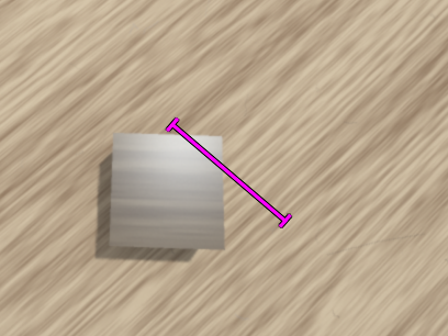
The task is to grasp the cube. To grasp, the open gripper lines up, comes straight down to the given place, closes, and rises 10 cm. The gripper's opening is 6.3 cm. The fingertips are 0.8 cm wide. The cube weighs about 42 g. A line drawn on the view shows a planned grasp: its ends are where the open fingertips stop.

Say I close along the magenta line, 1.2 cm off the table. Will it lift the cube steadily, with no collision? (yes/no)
no
